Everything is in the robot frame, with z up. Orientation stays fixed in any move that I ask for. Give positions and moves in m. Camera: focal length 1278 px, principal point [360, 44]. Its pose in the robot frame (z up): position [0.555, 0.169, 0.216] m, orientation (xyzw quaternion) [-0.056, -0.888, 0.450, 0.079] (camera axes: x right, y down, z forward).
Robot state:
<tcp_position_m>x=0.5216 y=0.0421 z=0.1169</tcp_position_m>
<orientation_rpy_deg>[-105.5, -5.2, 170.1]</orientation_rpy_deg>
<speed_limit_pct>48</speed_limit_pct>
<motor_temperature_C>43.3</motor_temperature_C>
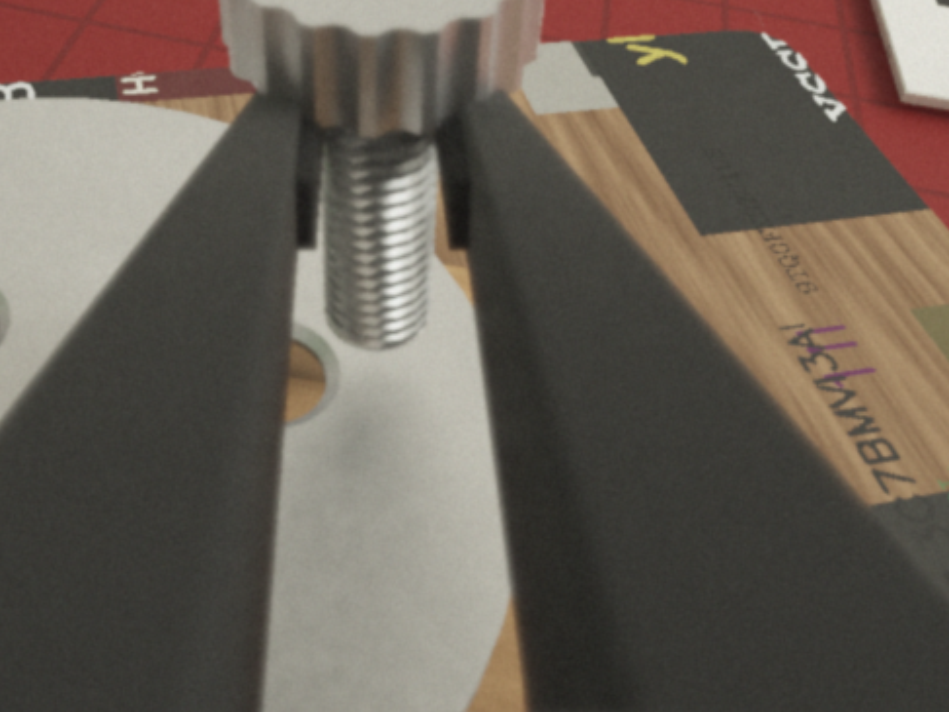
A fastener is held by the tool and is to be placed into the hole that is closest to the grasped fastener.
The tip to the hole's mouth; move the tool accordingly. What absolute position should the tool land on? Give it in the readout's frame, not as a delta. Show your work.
Now at x=0.5216 y=0.0421 z=0.1169
Move by x=0.0149 y=-0.0013 z=-0.0131
x: 0.5216 + 0.0149 = 0.5365
y: 0.0421 - 0.0013 = 0.0408
z: 0.1169 - 0.0131 = 0.1038
Answer: x=0.5365 y=0.0408 z=0.1038
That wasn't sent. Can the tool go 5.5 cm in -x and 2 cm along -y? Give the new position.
x=0.4666 y=0.0221 z=0.1169
